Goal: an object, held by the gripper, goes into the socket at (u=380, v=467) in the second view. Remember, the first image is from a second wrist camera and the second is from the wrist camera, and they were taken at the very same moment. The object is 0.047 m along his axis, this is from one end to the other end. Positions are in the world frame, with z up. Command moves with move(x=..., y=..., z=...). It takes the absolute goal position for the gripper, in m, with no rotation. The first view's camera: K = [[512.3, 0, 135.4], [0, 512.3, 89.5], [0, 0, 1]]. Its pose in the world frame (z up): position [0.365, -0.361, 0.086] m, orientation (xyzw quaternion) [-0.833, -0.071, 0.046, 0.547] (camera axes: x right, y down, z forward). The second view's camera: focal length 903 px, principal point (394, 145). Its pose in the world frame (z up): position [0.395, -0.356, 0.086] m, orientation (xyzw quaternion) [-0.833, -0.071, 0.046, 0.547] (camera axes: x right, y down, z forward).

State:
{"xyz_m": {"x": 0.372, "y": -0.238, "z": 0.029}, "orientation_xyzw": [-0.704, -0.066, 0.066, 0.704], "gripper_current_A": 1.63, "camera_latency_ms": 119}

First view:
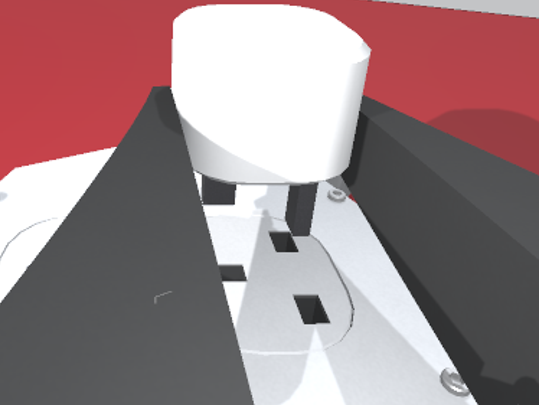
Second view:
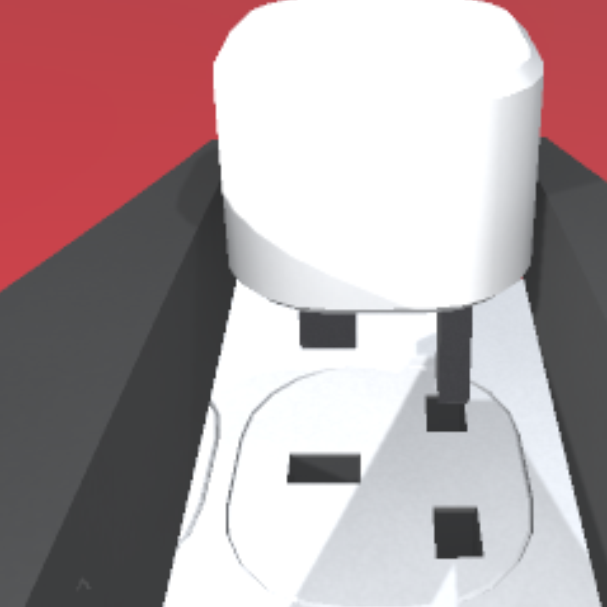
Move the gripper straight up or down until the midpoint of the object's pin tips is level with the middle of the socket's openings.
move(x=0.372, y=-0.238, z=0.019)
